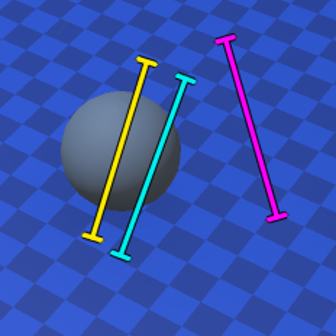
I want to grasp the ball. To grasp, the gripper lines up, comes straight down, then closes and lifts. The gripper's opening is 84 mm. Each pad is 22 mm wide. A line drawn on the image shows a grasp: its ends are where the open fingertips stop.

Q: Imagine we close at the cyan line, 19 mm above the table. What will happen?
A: It's held firmly, and lifts cleanly.
